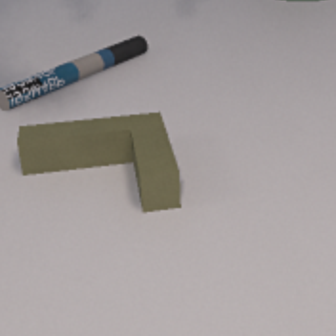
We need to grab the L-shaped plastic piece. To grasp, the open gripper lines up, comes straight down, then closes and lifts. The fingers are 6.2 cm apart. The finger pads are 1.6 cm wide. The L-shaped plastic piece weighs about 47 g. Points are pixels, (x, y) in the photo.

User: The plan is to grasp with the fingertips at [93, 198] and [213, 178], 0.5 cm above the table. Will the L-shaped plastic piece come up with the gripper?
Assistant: Yes
